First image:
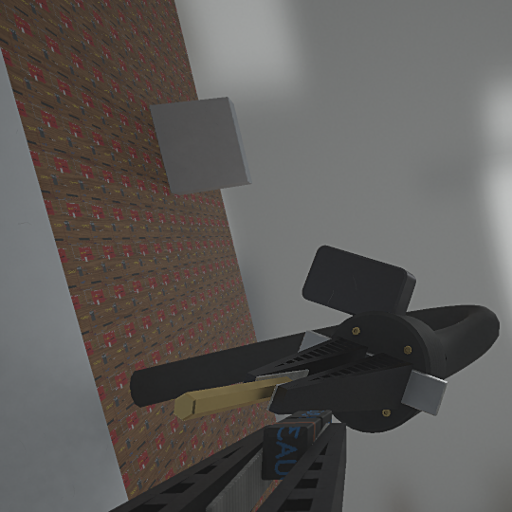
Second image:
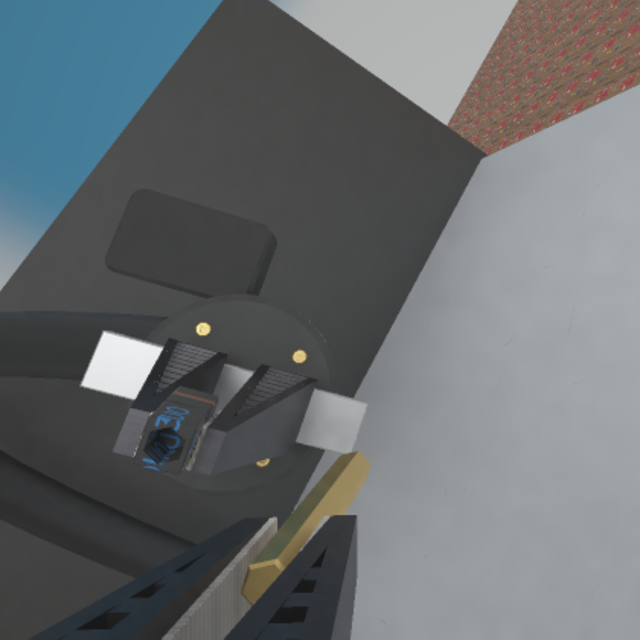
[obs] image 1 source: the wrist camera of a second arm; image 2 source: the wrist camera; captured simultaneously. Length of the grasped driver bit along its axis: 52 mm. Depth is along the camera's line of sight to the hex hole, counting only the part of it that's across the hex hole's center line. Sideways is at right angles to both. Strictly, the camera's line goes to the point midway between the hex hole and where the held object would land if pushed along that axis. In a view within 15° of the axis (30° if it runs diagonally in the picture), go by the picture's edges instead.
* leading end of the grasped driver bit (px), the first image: (183, 406)

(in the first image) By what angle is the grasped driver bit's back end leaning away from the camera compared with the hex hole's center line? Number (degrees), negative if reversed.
-11

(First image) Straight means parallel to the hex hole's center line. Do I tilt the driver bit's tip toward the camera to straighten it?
Yes.
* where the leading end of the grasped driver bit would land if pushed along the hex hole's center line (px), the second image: (353, 460)
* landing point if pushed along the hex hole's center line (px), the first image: (174, 409)
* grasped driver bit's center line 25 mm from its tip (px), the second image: (320, 512)
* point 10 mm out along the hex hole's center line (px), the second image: (149, 463)
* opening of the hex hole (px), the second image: (164, 445)
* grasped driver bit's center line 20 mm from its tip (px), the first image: (232, 397)
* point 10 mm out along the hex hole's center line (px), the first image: (323, 423)

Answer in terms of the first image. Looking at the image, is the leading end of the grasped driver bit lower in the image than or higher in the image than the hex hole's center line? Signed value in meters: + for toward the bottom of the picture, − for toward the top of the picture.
-0.0193

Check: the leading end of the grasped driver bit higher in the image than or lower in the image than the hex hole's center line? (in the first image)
higher
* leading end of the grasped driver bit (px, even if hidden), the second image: (353, 467)
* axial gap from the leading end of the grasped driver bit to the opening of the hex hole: 0.0042 m

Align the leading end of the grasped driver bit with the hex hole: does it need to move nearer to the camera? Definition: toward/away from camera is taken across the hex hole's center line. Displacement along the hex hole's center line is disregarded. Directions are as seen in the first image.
yes

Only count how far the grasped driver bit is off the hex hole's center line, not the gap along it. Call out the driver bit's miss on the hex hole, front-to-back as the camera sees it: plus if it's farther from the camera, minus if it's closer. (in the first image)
+31.4 mm
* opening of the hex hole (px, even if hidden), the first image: (314, 431)
